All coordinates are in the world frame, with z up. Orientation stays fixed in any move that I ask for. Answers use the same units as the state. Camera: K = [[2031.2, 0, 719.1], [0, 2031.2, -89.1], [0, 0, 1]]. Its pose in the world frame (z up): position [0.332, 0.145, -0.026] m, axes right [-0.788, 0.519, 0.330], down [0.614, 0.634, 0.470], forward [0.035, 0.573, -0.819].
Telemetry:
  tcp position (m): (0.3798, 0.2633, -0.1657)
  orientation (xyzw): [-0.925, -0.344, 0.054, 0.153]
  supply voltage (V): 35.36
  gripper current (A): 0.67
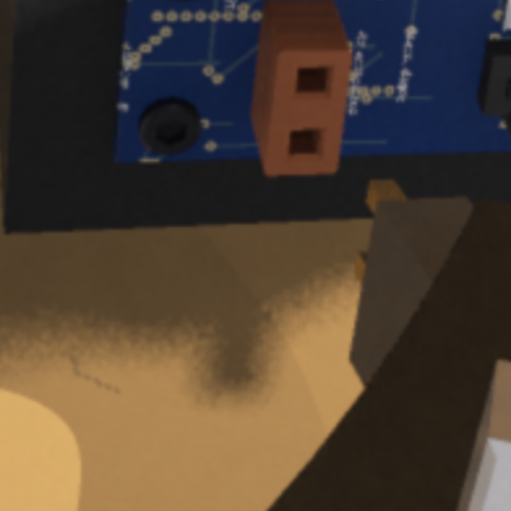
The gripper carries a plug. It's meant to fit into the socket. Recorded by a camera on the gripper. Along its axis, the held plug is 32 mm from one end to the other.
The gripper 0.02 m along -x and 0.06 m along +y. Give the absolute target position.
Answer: (0.3598, 0.3233, -0.1657)
